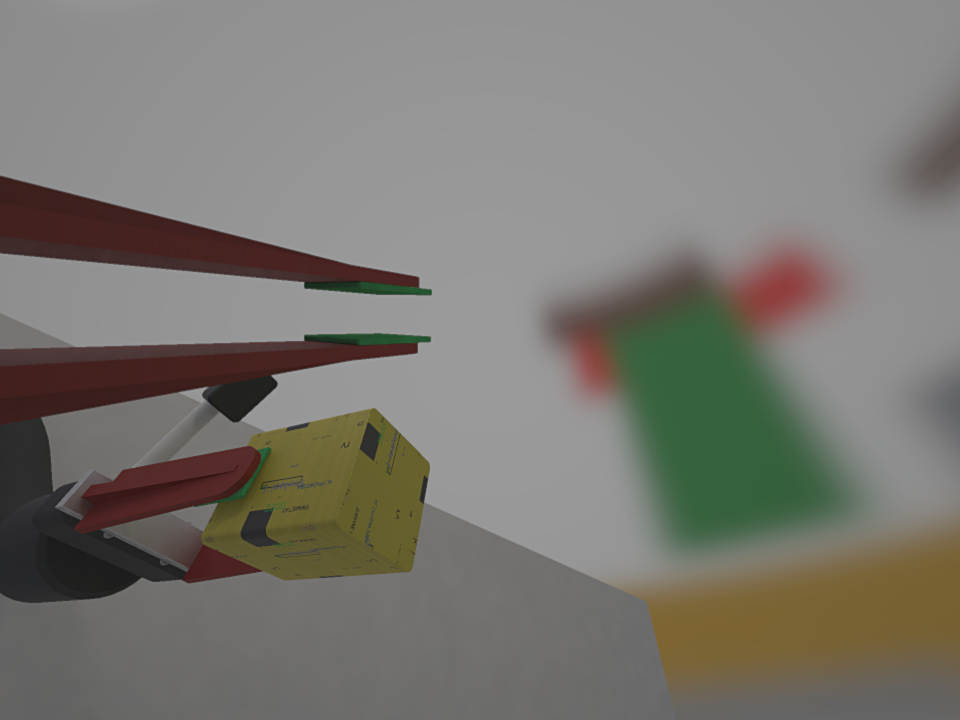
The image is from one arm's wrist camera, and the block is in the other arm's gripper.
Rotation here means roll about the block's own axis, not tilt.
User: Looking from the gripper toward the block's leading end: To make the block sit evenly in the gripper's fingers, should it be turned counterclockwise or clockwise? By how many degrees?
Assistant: 5 degrees counterclockwise

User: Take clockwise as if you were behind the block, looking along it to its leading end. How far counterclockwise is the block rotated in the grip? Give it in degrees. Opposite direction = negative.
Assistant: -5

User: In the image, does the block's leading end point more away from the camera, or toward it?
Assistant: toward

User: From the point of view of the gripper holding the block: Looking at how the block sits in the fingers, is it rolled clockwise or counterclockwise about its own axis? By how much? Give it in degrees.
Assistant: 5 degrees clockwise

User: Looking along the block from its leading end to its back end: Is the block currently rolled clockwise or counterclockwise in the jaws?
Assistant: counterclockwise
